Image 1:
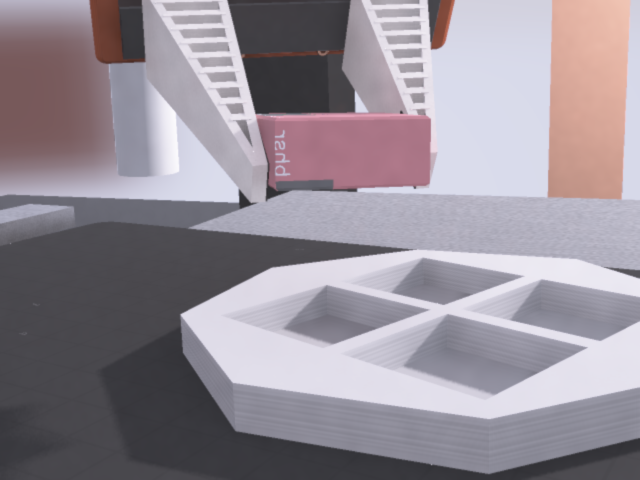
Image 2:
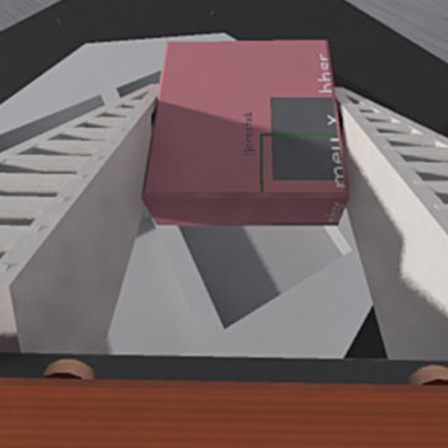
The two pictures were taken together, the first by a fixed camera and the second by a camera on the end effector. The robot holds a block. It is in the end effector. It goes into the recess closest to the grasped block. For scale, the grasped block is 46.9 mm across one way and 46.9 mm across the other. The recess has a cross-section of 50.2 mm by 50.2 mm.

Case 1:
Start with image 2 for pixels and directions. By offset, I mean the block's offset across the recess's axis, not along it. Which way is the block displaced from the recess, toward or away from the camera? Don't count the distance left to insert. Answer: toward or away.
away
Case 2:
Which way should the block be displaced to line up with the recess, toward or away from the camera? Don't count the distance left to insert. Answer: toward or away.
toward
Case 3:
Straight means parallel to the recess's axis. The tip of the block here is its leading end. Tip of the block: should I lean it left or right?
Left.
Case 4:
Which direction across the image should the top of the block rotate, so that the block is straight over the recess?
Right
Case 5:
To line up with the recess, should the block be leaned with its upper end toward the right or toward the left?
Its upper end should be leaned toward the right.
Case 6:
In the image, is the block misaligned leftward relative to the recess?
Yes
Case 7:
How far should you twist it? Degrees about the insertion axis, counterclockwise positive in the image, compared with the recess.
+29
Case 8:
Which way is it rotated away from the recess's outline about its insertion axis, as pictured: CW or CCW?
CW
